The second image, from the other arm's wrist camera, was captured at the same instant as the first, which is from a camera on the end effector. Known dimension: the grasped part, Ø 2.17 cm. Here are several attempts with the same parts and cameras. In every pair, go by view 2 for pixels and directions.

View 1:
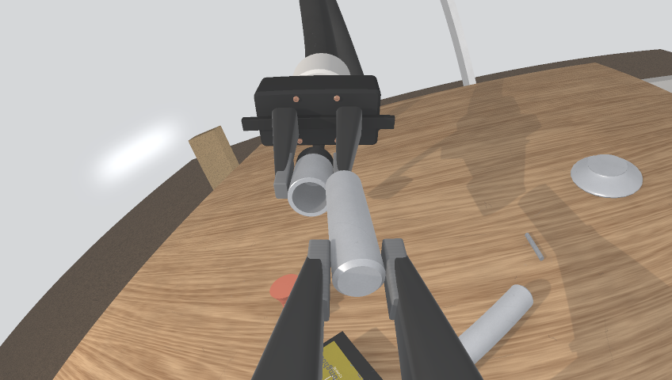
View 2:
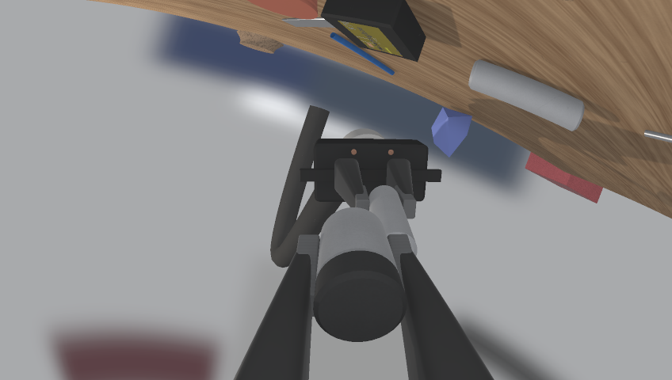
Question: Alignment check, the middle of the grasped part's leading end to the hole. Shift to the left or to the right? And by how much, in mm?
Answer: 17 mm left

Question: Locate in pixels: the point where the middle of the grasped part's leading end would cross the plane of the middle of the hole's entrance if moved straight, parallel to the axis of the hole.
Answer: [396, 257]

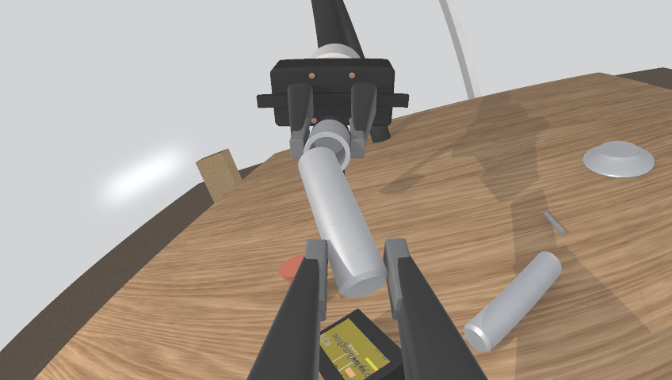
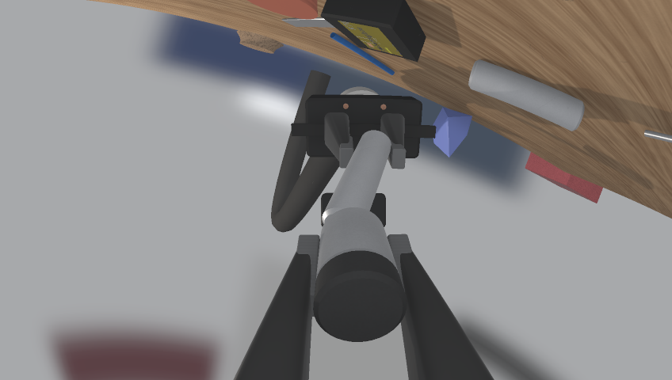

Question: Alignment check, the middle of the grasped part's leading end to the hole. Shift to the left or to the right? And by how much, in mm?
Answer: 5 mm right

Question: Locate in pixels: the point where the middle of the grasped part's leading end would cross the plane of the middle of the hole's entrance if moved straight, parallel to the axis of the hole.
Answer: [341, 241]
